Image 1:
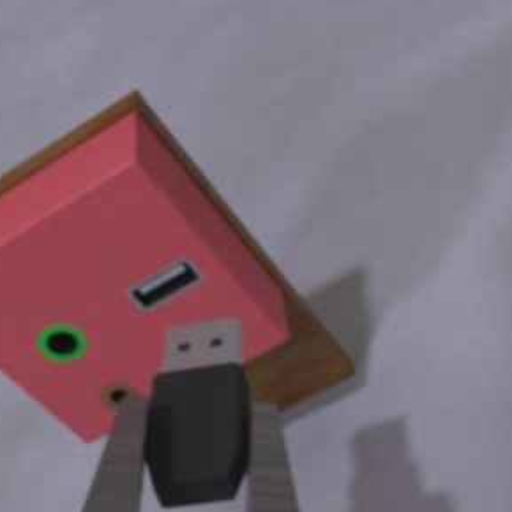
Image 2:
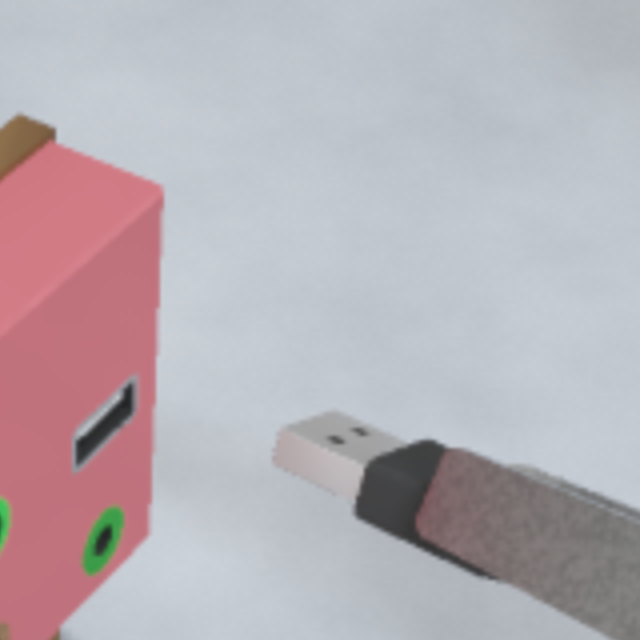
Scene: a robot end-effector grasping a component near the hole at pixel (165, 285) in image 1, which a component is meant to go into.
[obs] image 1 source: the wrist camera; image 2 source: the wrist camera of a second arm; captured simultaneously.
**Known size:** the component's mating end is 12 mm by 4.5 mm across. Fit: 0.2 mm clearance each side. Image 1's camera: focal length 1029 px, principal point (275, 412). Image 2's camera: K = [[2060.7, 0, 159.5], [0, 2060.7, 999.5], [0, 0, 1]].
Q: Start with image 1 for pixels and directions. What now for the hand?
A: Tilt the component's back end 5.7° right, pivoting on its tip. Roll it 20.2° counterclockwise, as seen from its back end. Move the component 6.4 mm left and 6.6 mm to the far side. Then push it straight in.
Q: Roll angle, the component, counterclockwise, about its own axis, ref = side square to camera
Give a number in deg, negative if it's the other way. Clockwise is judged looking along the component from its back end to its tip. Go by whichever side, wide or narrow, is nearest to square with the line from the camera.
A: 16.6
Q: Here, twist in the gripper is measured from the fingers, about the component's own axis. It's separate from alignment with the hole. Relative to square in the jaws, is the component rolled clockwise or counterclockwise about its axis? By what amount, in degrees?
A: Counterclockwise, 16.7°
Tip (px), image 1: (205, 331)
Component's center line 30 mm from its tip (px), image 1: (196, 468)
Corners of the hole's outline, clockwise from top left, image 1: (130, 292), (185, 260), (200, 277), (145, 308)
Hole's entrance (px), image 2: (105, 423)
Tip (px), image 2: (302, 435)
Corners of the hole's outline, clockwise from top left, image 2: (75, 434), (134, 379), (133, 412), (75, 468)
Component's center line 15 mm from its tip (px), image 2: (411, 486)
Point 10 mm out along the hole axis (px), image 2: (177, 455)
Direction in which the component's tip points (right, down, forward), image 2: [-0.79, -0.48, 0.37]
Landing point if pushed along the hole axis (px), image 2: (147, 368)
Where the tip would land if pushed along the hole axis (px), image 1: (198, 254)
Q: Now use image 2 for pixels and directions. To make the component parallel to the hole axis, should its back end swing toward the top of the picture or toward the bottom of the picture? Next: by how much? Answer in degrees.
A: Up, 1.4°
